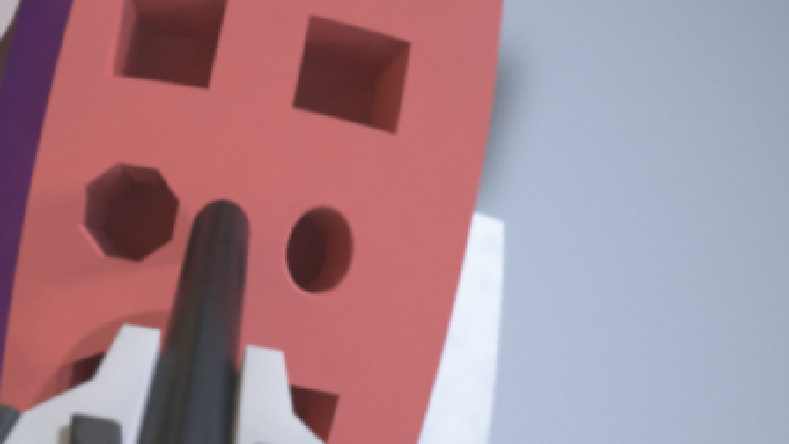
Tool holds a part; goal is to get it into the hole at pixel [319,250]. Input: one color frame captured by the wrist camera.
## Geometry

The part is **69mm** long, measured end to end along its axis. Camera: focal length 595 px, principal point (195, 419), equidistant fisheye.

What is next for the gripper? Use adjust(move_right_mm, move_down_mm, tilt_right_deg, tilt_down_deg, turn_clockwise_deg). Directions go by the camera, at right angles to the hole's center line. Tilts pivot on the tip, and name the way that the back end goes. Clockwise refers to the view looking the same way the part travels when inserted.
adjust(23.5, 2.8, 5, -34, 2)
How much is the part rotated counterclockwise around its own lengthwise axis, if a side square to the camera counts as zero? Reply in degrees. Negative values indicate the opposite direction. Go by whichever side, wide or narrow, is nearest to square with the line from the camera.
0
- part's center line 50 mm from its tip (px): (192, 399)
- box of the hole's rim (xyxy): [285, 206, 351, 294]
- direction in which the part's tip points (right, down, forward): [0.12, -0.74, 0.66]
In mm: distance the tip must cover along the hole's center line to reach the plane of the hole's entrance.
Can't tell exactly from nearly end-on: probably 0 to 13 mm. A look from the side would settle it.
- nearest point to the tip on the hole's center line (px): (326, 249)
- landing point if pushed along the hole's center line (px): (220, 236)
